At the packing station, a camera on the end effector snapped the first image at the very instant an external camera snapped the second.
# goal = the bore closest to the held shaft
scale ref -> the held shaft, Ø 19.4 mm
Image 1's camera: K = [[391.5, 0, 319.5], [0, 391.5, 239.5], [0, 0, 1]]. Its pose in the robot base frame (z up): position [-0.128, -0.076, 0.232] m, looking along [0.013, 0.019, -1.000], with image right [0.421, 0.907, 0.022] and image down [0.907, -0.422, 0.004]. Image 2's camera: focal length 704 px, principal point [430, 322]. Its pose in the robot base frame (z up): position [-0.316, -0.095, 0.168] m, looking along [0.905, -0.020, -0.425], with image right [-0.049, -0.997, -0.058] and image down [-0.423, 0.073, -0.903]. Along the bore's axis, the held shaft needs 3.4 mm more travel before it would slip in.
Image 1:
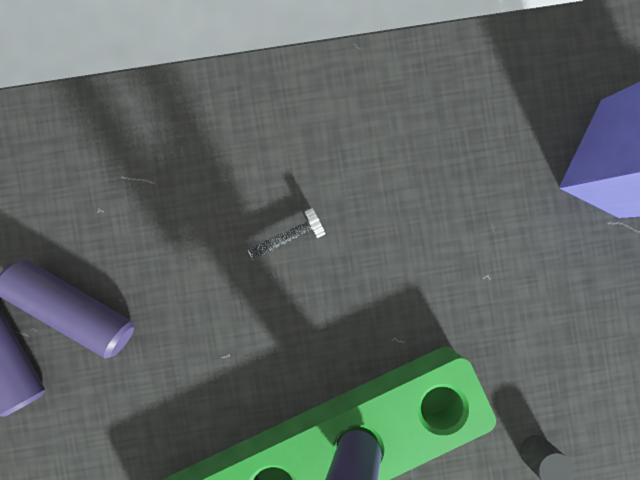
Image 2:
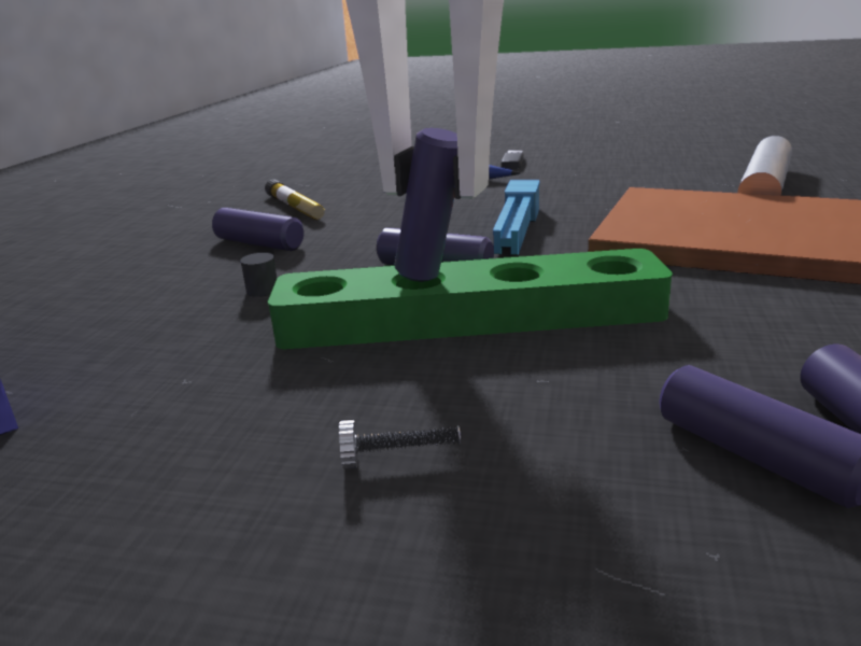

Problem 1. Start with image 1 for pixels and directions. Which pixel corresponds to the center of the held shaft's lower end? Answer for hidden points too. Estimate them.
[359, 450]
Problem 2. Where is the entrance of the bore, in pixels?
[358, 450]
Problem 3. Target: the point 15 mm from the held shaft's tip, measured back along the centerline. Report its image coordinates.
[354, 469]
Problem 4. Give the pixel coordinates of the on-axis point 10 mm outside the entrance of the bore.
[361, 463]
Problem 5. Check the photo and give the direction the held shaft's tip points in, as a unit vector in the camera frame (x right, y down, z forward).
[0.23, 0.00, 0.97]
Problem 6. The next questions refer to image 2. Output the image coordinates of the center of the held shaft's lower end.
[416, 273]
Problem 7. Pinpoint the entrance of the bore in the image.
[418, 278]
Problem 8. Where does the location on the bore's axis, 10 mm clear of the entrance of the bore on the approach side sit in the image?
[416, 257]
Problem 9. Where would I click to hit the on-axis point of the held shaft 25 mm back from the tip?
[426, 219]
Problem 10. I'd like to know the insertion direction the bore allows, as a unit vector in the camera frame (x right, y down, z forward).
[0.06, 0.90, 0.43]
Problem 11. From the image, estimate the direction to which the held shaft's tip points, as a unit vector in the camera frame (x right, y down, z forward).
[-0.17, 0.84, 0.51]
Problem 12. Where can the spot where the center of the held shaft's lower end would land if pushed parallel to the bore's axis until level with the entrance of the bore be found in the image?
[416, 280]
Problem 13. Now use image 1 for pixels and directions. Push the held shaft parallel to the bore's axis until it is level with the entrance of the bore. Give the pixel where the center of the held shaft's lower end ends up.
[358, 446]
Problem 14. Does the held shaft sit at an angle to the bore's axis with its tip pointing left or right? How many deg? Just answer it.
14° right
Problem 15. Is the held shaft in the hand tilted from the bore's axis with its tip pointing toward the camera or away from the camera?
away
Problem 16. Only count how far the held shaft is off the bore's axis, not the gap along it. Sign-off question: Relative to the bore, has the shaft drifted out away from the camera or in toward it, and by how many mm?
In toward the camera, 2 mm
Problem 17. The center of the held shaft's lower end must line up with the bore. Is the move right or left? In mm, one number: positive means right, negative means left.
-1
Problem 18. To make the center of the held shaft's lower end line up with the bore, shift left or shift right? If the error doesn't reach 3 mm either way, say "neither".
neither
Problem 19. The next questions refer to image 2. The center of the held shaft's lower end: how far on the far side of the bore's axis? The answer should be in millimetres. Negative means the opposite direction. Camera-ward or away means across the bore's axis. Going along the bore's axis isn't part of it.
-2
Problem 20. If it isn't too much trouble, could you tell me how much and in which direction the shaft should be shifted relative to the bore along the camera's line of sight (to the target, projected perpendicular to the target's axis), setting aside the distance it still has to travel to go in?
2 mm away from the camera
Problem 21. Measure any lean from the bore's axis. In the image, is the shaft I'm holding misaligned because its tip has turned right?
No
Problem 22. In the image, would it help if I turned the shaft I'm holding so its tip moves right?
Yes
